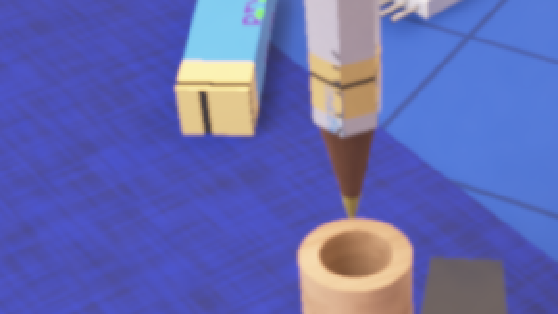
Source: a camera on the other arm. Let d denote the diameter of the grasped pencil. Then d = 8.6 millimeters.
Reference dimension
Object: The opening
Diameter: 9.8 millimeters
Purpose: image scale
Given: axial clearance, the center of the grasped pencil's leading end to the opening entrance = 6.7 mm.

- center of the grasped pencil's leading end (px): (352, 216)
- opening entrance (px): (355, 253)
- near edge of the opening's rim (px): (356, 278)
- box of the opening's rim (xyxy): [318, 230, 392, 278]
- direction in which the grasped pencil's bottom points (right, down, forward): [-0.03, 0.61, 0.80]
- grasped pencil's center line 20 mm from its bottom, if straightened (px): (346, 79)
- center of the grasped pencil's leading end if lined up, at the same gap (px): (354, 212)
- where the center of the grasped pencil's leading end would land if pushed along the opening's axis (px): (353, 257)
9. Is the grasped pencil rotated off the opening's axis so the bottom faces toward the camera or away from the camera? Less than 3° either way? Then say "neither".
away
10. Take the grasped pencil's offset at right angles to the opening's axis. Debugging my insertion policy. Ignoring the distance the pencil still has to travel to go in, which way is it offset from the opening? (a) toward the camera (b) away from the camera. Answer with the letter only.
a
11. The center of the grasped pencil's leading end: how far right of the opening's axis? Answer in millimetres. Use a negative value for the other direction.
-0.3
